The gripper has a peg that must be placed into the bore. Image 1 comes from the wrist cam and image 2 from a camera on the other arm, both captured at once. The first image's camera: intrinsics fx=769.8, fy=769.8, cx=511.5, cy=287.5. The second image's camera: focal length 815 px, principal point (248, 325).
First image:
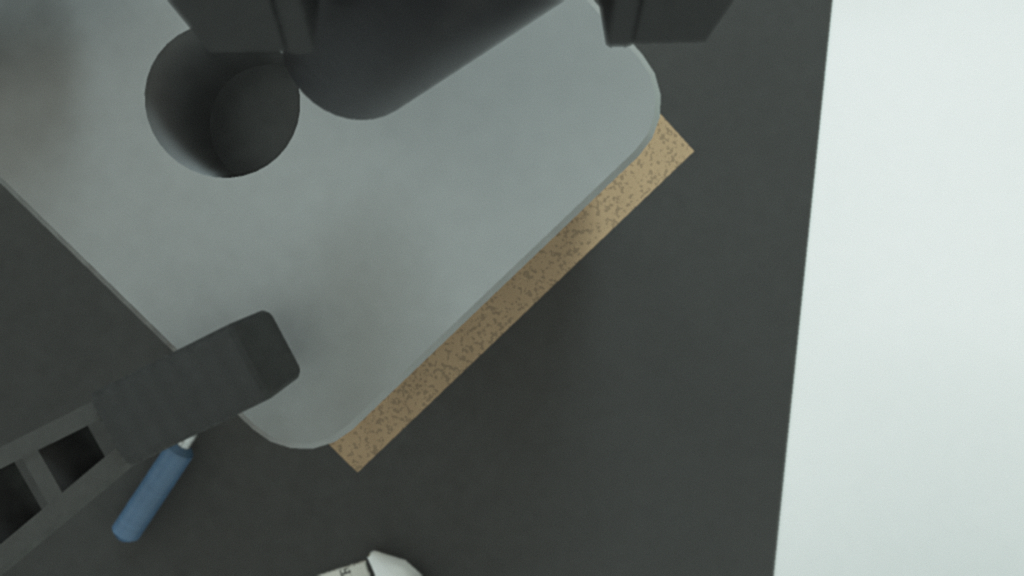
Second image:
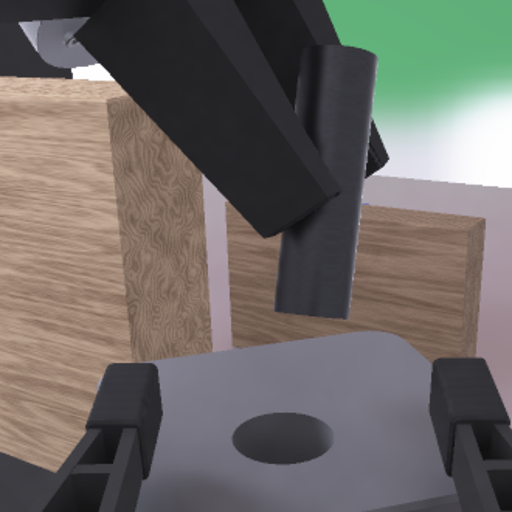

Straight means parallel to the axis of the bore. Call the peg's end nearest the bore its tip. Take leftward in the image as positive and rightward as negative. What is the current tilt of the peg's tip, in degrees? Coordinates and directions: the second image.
7°

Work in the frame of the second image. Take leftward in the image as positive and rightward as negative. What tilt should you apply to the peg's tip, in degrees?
-7°

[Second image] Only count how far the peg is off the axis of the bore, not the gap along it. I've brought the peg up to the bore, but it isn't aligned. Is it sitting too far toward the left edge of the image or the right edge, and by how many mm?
The right edge, 5.8 mm

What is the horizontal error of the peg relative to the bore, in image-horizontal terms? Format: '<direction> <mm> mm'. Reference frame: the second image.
right 5.8 mm

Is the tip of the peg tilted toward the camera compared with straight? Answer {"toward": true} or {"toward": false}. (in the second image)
{"toward": true}

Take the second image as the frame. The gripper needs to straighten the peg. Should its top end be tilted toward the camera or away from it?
toward

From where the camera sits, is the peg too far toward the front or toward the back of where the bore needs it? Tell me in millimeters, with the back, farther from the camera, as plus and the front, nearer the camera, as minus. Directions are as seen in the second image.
+18.7 mm

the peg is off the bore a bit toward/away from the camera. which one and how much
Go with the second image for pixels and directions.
away, 18.7 mm
